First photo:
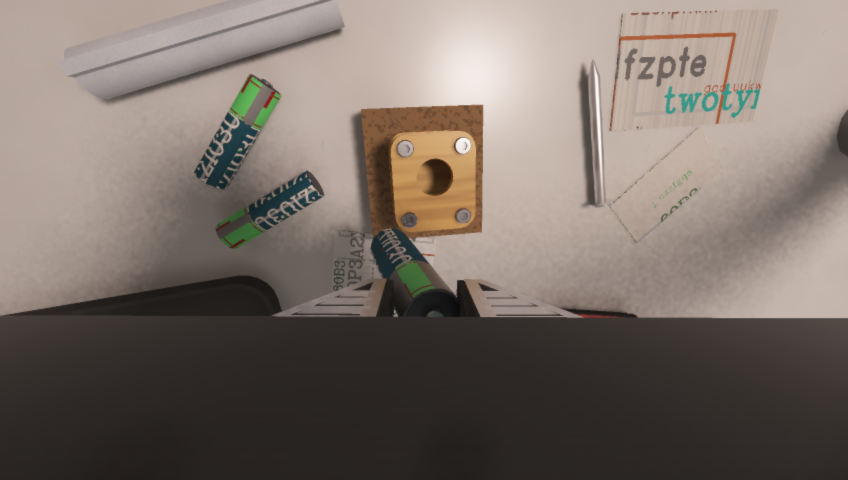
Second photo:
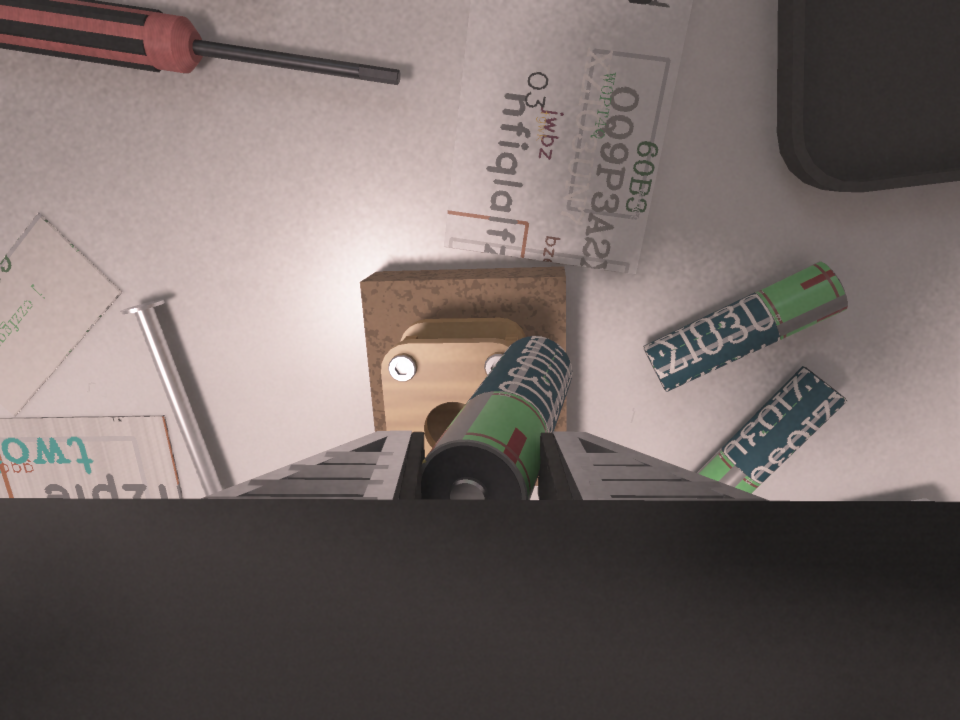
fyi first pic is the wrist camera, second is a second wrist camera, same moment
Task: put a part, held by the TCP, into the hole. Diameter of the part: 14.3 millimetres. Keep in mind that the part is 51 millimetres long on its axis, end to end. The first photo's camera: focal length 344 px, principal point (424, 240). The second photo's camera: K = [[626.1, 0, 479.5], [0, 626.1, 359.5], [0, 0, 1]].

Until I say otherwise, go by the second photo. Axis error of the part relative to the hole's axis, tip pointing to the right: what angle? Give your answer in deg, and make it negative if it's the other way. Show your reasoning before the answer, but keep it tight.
Tip at (536, 370)
50 mm back along its center line: (470, 494)
If it were straight, that would be at (529, 500)
The difference has a component of 58.6 px to the left
At about 8.18 px/mm, that's 58.6 / 8.18 = 7.2 mm
Its rear end leans asin(7.2 / 50) = 8° that way, so its tip points to the right
Answer: 8
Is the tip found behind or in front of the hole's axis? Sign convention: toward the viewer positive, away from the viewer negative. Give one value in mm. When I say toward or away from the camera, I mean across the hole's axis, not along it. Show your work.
The second photo: tip at (536, 370), hole at (454, 430)
The first photo: tip at (390, 247), hole at (435, 177)
Let g be the gap along the axis, d the offset away from the second photo's camera, and s the offset to the right in the second photo
s ≈ 14.3 mm
In the second photo it looks -16.3 mm out along the axis: 0.43 g + 0.9 d - 0.1 s = -16.3
In the first photo it looks 29.1 mm across the axis (down is positive): -0.9 d + 0.44 s = 29.1
Solving: g = 18.5 mm, d = -25.3 mm
Answer: 25.3
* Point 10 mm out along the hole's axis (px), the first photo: (439, 181)
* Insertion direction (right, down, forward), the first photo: [-0.14, -0.31, 0.94]
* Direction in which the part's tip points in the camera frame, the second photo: [0.25, -0.29, 0.93]
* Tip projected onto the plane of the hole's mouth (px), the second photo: (537, 344)
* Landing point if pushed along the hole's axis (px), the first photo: (388, 232)
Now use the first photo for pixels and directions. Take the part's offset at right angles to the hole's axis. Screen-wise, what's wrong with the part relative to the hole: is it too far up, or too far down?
It's too far down on the screen.
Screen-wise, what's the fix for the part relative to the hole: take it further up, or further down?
Take it further up on the screen.
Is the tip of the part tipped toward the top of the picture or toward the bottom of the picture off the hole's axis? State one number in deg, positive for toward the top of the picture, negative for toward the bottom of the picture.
0
